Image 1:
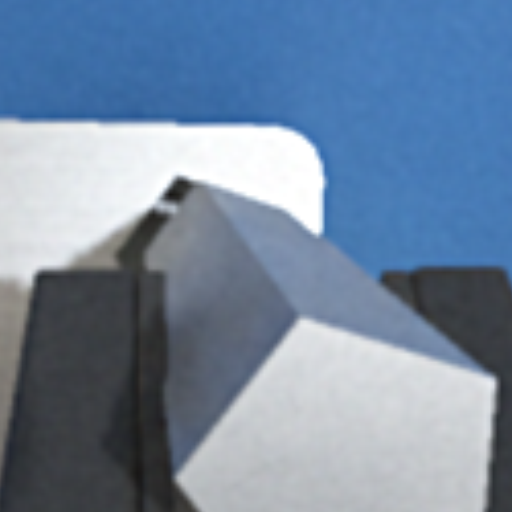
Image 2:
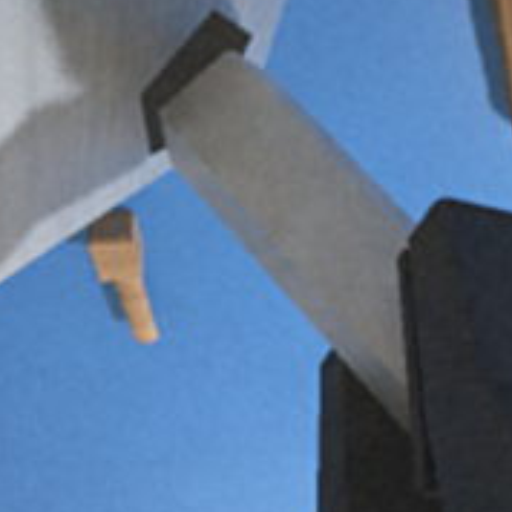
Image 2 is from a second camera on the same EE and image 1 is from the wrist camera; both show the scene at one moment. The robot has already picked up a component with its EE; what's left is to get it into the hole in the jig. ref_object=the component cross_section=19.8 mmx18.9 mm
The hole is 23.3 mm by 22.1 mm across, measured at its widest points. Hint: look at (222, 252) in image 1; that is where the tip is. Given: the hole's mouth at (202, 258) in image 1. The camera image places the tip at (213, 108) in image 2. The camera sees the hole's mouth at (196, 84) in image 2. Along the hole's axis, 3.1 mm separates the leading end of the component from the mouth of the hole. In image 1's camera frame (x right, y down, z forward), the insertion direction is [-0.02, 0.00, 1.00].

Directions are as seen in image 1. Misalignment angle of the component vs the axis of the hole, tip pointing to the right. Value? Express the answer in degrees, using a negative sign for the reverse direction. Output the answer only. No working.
0
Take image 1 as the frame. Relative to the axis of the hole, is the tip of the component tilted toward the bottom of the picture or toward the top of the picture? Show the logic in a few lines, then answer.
Tip at (222, 252)
50 mm back along its center line: (288, 370)
If it were straight, that would be at (288, 242)
The difference has a component of 128.1 px toward the bottom of the picture
At about 12.35 px/mm, that's 128.1 / 12.35 = 10.4 mm
Its back end leans asin(10.4 / 50) = 12° that way, so its tip points toward the top of the picture
Final answer: up
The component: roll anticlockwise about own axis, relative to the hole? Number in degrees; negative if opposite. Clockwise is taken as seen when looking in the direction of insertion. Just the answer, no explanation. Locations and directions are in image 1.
1
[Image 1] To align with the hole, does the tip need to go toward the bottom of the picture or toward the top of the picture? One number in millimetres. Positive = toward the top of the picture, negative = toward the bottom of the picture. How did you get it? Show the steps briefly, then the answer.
Tip at (222, 252), hole at (202, 258)
Gap along the axis ≈ 3.1 mm
Pushed straight in, it lands at (220, 252)
Its miss has a component of 5.6 px toward the top of the picture
Scale that way ≈ 7.29 px/mm
Offset = 5.6 / 7.29 = 0.8 mm
Final answer: -0.8
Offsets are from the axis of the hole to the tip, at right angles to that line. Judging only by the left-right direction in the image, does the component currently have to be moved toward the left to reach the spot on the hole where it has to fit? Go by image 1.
Yes
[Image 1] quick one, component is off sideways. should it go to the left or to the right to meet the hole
to the left
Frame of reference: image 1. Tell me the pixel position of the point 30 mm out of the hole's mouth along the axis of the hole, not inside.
(226, 255)
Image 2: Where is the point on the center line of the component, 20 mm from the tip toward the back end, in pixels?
(304, 206)
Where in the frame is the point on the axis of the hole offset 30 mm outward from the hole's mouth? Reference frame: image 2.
(366, 214)
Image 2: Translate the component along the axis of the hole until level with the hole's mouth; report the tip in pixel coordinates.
(197, 95)
